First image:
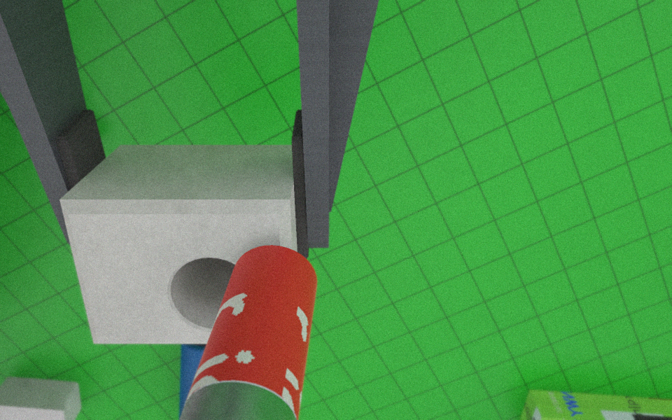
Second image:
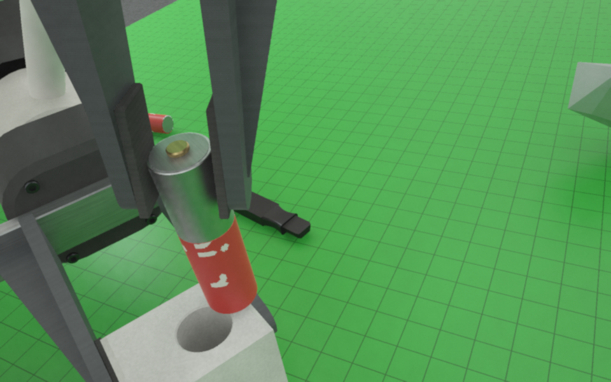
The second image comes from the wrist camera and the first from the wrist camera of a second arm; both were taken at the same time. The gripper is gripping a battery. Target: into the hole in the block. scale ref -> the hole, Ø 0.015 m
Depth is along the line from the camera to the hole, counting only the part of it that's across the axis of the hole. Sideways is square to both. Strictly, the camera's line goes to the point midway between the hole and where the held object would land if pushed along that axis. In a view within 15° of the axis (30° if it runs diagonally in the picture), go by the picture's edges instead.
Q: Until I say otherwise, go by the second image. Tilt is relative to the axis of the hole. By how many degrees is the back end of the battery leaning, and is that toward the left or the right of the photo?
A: 2°, toward the left.
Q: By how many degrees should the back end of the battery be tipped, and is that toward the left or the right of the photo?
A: 2°, toward the right.
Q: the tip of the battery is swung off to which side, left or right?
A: right
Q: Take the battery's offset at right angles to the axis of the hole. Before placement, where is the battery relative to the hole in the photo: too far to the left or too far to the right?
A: It's too far to the right.
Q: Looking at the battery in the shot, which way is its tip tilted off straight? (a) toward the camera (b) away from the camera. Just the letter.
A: b
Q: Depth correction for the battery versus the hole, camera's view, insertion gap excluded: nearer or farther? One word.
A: nearer
